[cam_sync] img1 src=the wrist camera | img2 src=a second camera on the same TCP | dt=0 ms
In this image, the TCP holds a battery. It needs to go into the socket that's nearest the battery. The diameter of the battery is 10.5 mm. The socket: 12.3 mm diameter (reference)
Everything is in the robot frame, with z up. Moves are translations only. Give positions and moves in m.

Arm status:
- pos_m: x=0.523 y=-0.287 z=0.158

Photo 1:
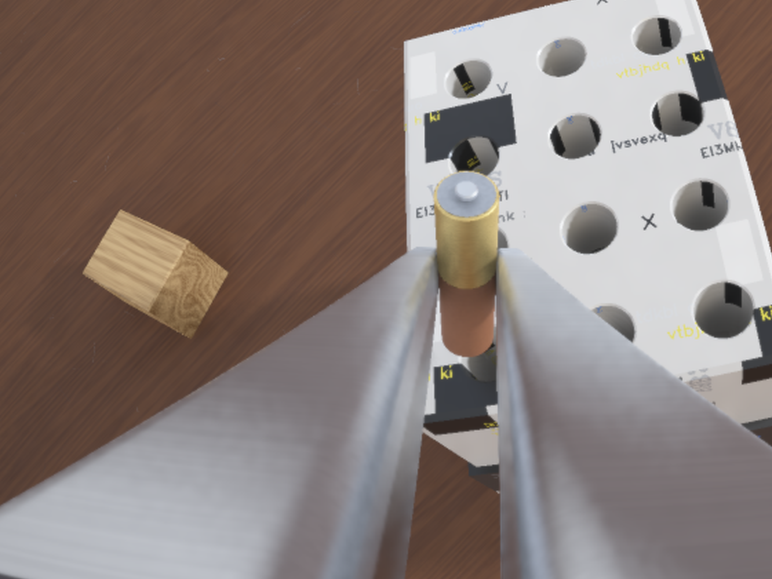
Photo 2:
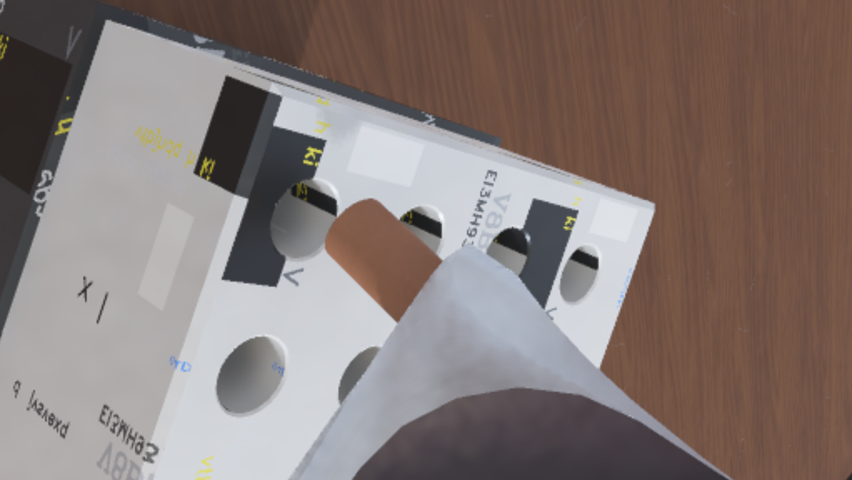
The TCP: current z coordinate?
0.158
